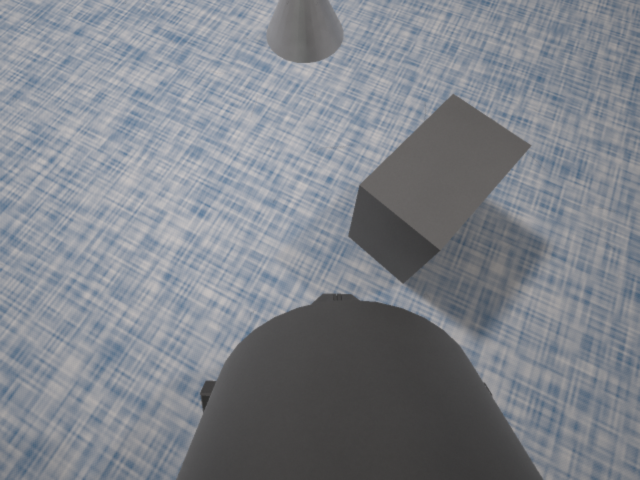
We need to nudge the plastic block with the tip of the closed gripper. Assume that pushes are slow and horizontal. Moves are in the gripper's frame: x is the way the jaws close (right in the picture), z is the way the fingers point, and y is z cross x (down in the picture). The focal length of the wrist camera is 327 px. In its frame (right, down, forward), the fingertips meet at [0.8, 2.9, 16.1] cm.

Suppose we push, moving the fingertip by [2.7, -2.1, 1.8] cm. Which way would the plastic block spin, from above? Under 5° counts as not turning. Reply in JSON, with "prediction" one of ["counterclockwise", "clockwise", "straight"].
{"prediction": "straight"}

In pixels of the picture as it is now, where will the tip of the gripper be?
[388, 246]

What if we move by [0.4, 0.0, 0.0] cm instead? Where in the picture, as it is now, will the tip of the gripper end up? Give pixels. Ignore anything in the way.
[344, 299]

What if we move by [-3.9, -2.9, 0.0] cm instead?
[253, 243]
